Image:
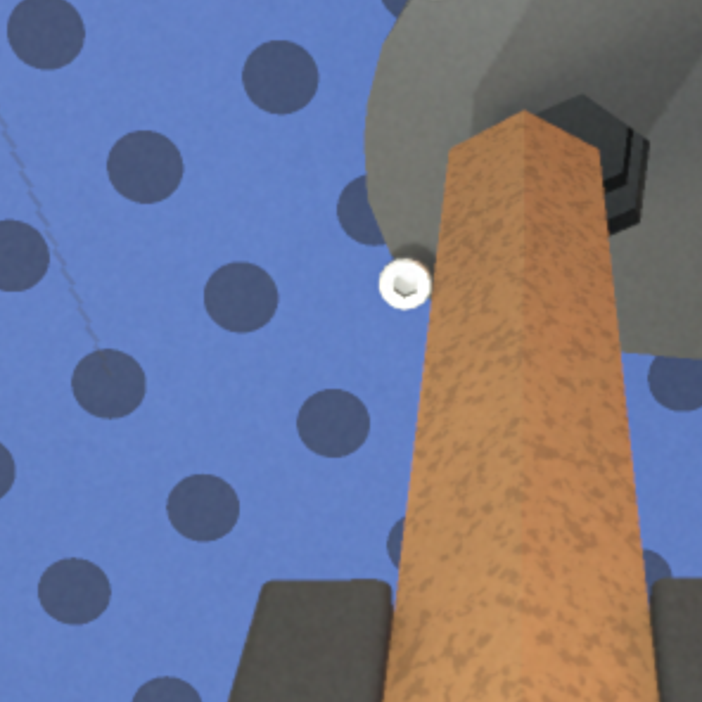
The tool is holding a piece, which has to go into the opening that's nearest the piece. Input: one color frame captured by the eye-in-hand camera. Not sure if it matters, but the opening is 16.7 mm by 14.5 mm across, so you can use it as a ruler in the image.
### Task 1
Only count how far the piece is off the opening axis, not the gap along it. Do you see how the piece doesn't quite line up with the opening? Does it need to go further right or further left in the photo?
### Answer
It needs to go further right.
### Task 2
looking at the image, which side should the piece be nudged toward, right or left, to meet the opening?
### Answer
right
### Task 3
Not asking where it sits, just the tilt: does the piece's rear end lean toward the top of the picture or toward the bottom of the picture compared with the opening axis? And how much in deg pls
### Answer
down, 13 degrees
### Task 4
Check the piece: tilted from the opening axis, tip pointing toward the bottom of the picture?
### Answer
no
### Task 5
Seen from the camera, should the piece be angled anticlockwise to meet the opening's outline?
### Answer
No
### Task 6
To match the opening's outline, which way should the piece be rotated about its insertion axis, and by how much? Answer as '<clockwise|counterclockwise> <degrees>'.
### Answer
clockwise 6
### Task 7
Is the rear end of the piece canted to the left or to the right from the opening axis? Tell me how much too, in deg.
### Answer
left, 1 degree
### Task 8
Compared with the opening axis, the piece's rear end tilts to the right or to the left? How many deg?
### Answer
left, 1 degree
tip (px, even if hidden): (524, 182)
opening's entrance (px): (573, 175)
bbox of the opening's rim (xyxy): [497, 97, 649, 252]
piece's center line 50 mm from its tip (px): (522, 538)
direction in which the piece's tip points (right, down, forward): [-0.03, -0.37, 0.93]
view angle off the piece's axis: 27 degrees
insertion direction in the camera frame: [-0.05, -0.15, 0.99]
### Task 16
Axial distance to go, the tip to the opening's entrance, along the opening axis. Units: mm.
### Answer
Unclear from nearly end-on: roughly 0 to 13 mm. A side view would settle it.
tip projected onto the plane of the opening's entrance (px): (523, 175)
